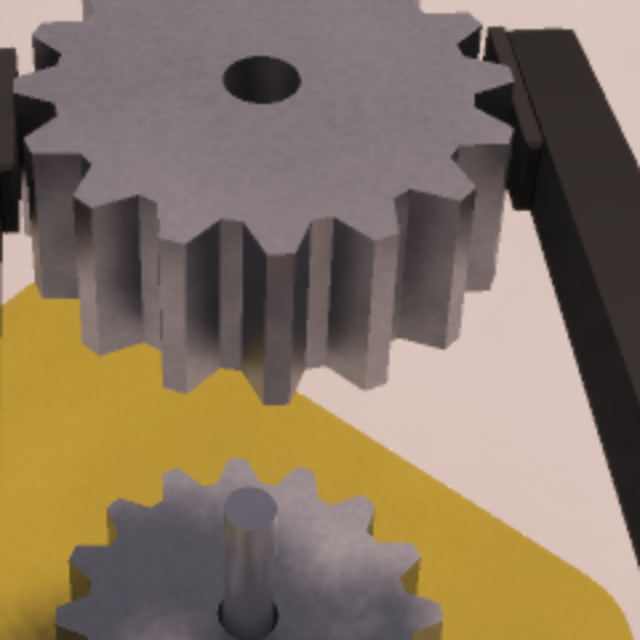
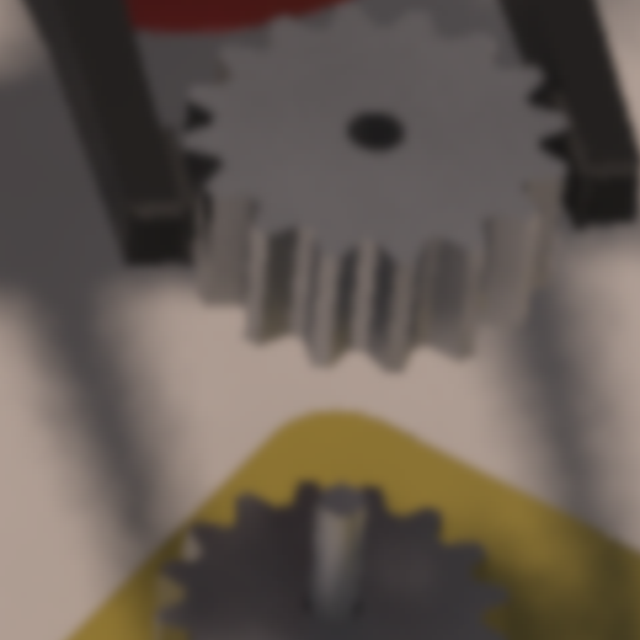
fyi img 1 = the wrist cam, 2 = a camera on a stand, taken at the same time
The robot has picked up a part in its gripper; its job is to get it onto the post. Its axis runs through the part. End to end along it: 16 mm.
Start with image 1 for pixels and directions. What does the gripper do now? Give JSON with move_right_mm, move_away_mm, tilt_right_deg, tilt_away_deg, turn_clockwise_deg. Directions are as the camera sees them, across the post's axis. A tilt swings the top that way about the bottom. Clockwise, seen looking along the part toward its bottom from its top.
{"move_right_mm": -0.1, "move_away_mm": 0.4, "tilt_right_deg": 0, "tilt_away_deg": 0, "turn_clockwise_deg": 0}
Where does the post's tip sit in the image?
[250, 508]
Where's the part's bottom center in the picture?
[258, 222]
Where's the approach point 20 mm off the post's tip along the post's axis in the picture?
[254, 374]
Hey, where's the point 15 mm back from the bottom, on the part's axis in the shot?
[261, 91]
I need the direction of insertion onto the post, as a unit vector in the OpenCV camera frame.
[0.03, 0.84, 0.55]
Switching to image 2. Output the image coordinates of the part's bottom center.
[365, 242]
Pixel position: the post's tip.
[342, 500]
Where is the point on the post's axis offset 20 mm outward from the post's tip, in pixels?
[354, 376]
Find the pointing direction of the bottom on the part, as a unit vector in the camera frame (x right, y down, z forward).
[-0.02, 0.66, 0.75]
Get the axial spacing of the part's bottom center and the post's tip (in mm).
40 mm
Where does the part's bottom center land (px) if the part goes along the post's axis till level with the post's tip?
[341, 497]
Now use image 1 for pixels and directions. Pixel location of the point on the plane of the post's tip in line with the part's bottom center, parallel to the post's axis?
[251, 511]
